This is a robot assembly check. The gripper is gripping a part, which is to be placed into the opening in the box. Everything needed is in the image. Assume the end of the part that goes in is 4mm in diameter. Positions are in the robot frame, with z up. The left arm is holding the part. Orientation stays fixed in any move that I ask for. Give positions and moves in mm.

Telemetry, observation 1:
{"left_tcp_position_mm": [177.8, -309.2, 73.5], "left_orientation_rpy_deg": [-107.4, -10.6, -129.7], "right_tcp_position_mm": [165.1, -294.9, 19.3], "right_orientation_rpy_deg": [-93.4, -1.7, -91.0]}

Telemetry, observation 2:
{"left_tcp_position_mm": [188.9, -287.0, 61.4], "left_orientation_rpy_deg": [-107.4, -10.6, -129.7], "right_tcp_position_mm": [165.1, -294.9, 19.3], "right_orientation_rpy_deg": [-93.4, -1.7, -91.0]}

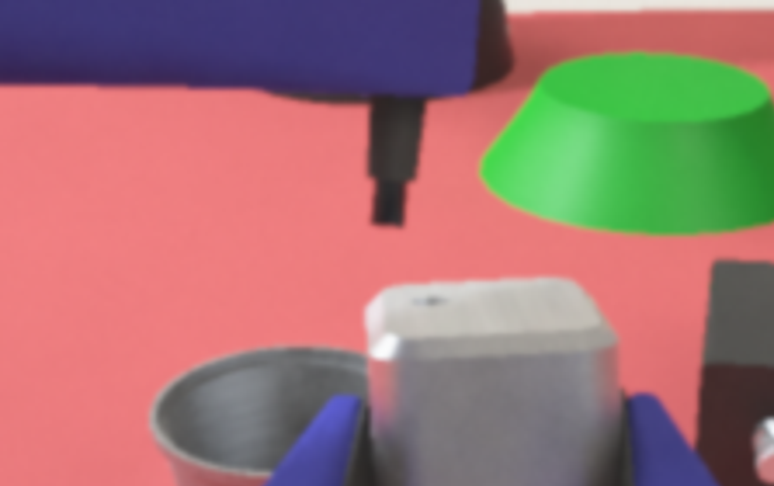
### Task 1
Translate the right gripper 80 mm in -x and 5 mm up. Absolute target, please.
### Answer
[85.1, -294.9, 24.3]
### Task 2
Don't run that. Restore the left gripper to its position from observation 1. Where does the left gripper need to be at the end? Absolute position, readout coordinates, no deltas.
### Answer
[177.8, -309.2, 73.5]
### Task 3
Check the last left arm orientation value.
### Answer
[-107.4, -10.6, -129.7]
